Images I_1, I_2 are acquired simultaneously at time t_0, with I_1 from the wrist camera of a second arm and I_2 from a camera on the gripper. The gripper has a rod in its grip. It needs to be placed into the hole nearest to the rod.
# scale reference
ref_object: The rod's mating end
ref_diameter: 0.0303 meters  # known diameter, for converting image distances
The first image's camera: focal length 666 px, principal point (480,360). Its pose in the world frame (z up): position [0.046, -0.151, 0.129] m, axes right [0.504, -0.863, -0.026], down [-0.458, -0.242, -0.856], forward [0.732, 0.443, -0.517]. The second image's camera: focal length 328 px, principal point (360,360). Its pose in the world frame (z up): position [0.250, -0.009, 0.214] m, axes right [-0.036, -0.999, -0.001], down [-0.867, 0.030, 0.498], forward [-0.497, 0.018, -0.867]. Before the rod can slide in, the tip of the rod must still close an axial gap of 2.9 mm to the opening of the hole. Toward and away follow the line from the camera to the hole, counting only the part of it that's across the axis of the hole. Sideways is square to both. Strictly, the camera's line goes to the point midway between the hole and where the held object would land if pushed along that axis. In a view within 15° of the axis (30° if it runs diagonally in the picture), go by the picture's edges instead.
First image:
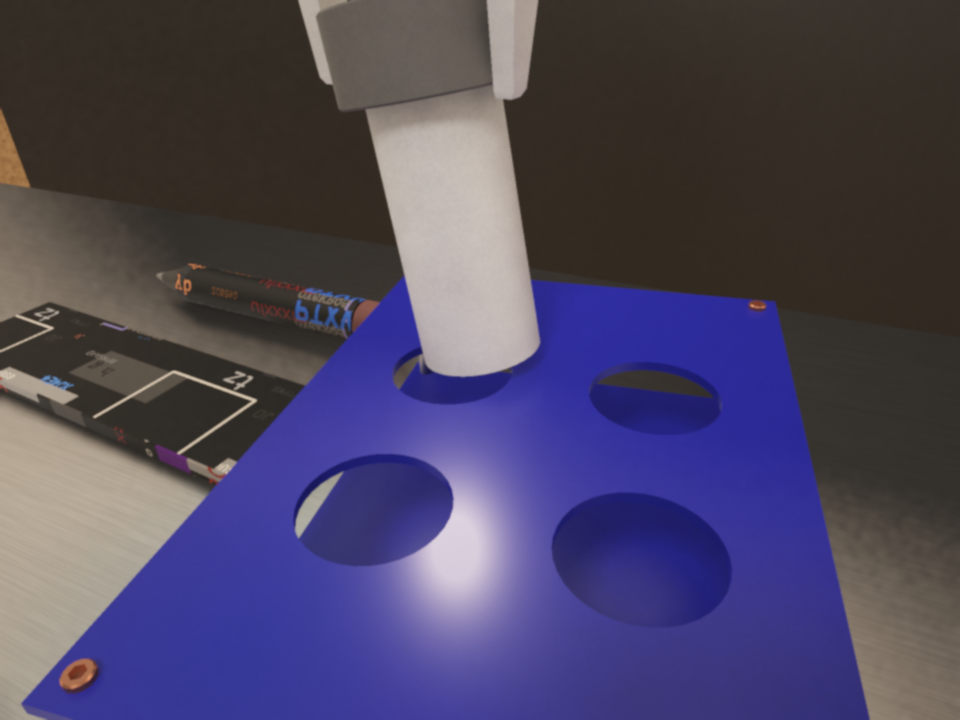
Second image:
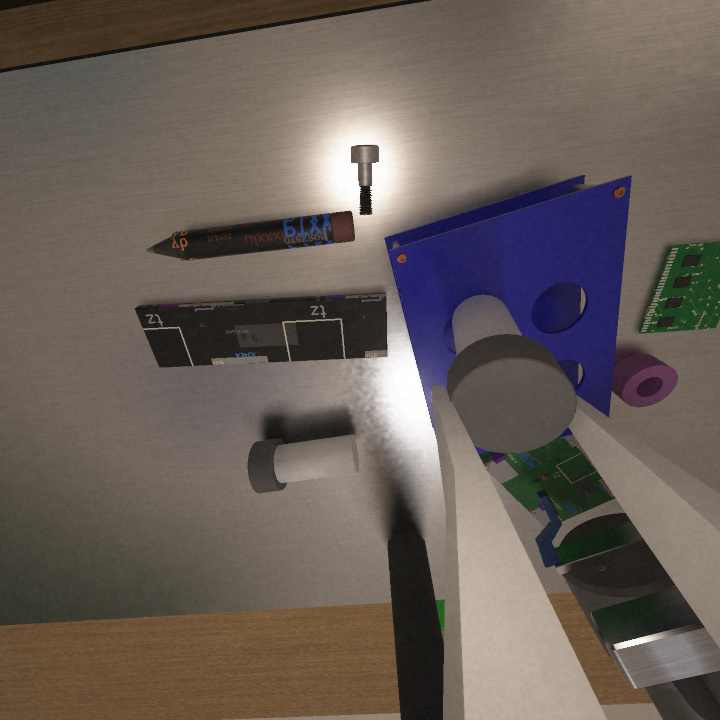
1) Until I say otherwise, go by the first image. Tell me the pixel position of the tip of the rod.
(482,348)
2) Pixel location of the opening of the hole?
(452,370)
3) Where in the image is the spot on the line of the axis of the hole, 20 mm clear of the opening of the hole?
(448,299)
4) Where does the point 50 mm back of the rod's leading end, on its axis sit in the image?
(443,152)
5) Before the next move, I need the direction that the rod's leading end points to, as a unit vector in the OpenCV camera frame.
[0.18, 0.89, 0.42]
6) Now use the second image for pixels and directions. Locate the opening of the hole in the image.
(469,332)
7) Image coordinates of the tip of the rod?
(479,320)
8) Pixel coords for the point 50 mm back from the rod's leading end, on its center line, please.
(494,364)
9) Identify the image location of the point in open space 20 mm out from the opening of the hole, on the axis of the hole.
(480,348)
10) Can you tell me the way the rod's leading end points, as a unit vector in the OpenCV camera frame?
[0.18, -0.48, 0.86]
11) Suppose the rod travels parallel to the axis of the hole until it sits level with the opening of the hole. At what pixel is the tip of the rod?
(478,318)
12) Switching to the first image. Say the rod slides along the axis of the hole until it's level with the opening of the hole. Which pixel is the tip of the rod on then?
(482,358)
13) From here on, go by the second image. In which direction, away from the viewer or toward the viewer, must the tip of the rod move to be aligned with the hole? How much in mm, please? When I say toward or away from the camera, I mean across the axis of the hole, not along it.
Away, 4 mm
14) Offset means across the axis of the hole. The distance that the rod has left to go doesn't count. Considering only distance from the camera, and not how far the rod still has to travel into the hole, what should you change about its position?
Move it farther from the camera
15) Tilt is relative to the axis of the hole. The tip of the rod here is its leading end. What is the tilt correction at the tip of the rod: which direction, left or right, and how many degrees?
Left, 8°
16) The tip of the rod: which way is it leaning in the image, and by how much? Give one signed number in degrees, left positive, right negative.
-8°
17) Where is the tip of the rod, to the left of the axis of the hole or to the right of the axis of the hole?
Right
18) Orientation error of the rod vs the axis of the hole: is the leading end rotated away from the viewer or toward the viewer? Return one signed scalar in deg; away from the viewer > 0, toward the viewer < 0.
7
